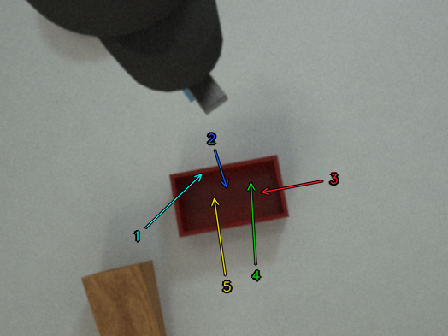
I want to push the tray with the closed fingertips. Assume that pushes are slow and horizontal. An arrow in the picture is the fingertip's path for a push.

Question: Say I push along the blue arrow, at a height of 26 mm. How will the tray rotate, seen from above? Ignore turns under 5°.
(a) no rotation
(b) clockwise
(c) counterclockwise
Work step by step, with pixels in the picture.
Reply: The push goes from (214, 150) to (226, 186).
In the picture, it goes mostly down.
The center of mass is at (230, 197).
The push's line passes through the center of mass.
Pushing down, through the center of mass, slides it with almost no turn.
Answer: a
